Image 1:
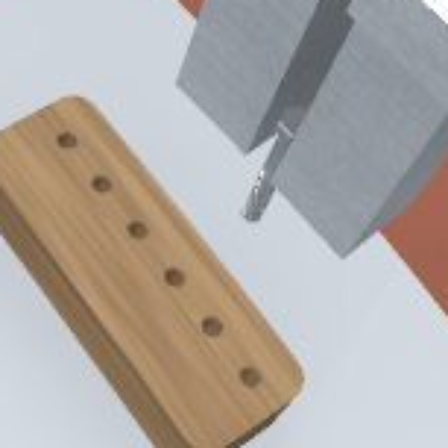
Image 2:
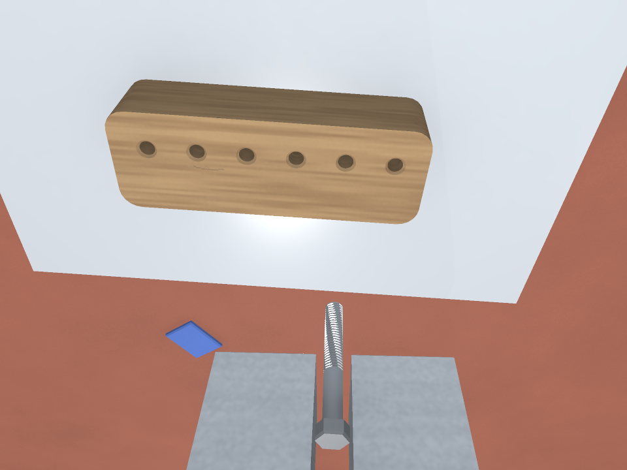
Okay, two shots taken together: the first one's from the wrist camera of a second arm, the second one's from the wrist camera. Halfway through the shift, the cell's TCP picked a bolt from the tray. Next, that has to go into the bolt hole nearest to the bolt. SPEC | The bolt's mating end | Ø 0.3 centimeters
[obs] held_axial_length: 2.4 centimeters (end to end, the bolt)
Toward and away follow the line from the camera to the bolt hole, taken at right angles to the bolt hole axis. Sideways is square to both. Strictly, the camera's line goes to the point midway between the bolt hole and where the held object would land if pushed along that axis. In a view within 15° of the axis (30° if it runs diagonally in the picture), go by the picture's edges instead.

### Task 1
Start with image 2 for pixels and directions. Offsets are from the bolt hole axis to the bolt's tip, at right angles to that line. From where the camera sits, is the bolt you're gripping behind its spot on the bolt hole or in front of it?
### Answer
Behind
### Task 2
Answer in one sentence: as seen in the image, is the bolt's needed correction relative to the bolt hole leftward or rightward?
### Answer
Its needed correction is rightward.
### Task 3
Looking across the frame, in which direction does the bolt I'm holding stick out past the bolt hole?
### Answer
To the left.
